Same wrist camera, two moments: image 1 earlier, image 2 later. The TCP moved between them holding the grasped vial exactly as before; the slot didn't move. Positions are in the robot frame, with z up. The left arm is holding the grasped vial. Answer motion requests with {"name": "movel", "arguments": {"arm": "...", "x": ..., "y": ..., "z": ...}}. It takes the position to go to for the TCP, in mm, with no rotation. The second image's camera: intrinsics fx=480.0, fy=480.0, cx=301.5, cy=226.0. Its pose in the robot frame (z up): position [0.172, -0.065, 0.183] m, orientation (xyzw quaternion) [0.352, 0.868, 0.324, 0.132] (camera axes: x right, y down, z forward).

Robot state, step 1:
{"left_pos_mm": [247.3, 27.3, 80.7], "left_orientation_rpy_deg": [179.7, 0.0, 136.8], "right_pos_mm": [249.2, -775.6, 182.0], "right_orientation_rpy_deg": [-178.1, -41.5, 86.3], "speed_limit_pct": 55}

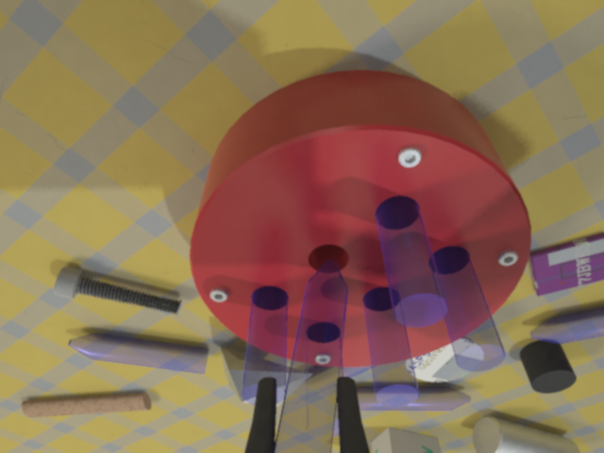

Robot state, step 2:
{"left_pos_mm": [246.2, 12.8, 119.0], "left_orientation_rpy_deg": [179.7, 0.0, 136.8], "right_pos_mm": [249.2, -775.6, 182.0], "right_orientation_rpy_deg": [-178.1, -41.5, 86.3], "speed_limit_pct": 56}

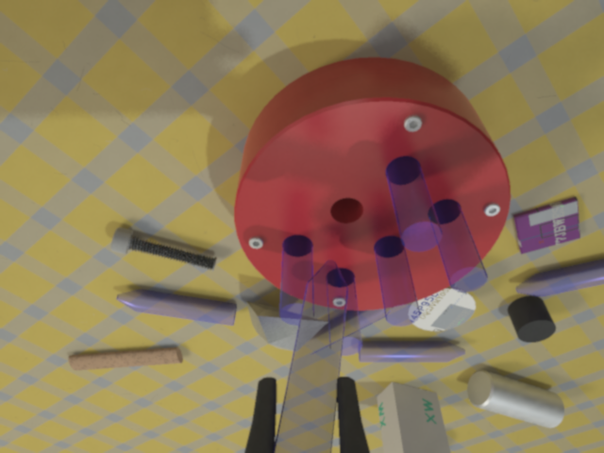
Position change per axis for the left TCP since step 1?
[-1.1, -14.5, 38.3]

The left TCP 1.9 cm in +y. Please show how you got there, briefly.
Now at [246.2, 12.8, 119.0]
Move by [0.0, 19.0, 0.0]
x: 246.2 + 0.0 = 246.2
y: 12.8 + 19.0 = 31.8
z: 119.0 + 0.0 = 119.0
Answer: {"name": "movel", "arguments": {"arm": "left", "x": 246.2, "y": 31.8, "z": 119.0}}

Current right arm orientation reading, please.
[-178.1, -41.5, 86.3]
